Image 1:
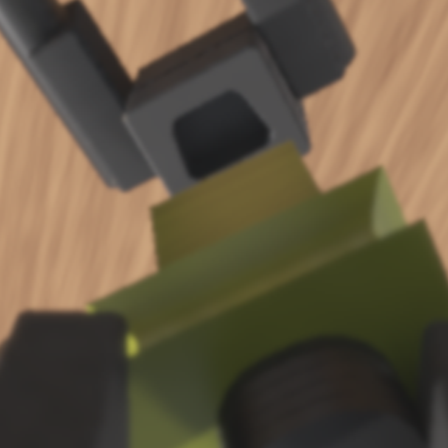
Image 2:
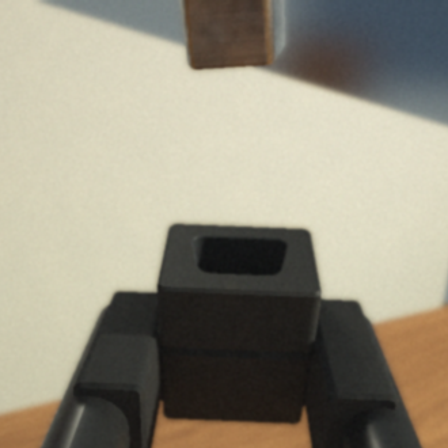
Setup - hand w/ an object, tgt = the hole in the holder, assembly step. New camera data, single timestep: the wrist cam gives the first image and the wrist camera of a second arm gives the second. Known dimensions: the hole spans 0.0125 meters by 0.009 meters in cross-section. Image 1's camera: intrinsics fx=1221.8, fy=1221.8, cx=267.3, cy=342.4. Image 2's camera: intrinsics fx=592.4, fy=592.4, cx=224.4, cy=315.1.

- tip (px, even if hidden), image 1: [235, 199]
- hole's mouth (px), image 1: [218, 134]
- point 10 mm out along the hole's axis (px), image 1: [217, 158]
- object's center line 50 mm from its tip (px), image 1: [303, 392]
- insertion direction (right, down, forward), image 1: [-0.02, -0.45, 0.89]
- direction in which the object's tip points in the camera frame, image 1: [-0.13, -0.40, 0.91]
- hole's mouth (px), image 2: [239, 254]
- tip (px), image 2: [233, 59]
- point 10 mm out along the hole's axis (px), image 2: [243, 182]
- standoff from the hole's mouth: 23.5 mm
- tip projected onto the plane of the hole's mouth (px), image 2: [226, 248]
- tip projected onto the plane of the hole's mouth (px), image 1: [235, 136]
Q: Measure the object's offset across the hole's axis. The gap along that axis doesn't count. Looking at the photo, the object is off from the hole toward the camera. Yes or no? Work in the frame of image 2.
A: No
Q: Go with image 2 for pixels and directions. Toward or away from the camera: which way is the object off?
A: Away from the camera
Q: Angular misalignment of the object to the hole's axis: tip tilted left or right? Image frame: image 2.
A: right
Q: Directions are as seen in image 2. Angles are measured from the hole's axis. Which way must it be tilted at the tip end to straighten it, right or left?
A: left
